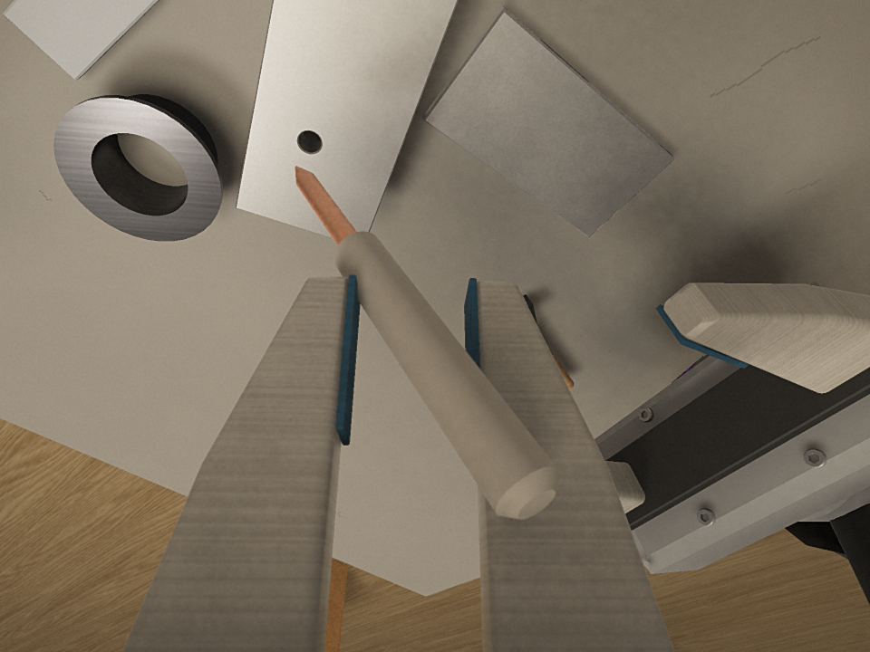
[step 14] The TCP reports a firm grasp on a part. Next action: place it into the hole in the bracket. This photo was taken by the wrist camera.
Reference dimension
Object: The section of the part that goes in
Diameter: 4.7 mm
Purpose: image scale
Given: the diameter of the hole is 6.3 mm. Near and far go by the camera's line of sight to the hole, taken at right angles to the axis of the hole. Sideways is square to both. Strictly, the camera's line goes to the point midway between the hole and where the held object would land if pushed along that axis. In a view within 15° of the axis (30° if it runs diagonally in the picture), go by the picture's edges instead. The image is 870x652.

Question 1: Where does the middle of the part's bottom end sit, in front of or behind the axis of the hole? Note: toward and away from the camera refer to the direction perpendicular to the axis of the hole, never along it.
in front
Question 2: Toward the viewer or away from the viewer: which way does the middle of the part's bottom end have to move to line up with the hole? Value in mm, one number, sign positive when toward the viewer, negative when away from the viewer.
-6.3
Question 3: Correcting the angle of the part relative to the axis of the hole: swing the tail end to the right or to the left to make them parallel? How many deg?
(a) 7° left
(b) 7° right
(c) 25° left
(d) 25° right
c
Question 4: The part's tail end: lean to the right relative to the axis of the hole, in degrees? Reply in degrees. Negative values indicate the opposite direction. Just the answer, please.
25
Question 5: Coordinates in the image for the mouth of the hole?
(309, 142)
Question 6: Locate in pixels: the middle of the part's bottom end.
(296, 167)
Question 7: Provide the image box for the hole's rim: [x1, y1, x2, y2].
[298, 131, 321, 153]
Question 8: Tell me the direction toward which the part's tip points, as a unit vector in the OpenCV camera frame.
[-0.47, -0.62, 0.62]
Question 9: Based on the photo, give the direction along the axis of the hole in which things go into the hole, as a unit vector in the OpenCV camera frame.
[-0.01, -0.69, 0.73]
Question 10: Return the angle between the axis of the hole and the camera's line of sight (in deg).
27
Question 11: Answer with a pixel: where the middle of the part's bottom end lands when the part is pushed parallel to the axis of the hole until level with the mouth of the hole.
(313, 120)
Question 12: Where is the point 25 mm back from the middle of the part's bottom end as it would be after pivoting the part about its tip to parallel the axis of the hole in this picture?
(275, 226)
